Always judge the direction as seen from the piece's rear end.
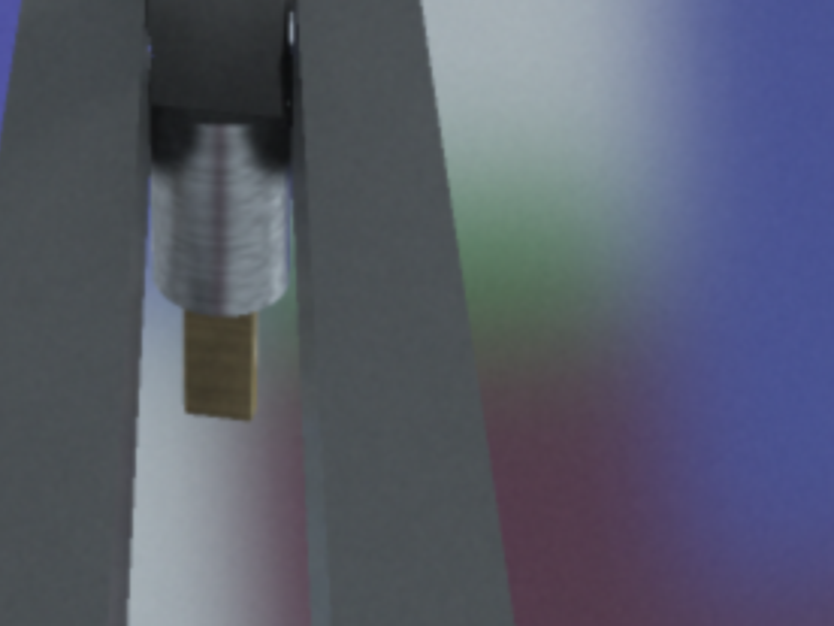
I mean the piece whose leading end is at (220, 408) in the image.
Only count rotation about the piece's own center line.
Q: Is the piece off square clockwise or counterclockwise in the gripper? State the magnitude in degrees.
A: 9° clockwise
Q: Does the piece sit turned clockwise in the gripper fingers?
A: Yes
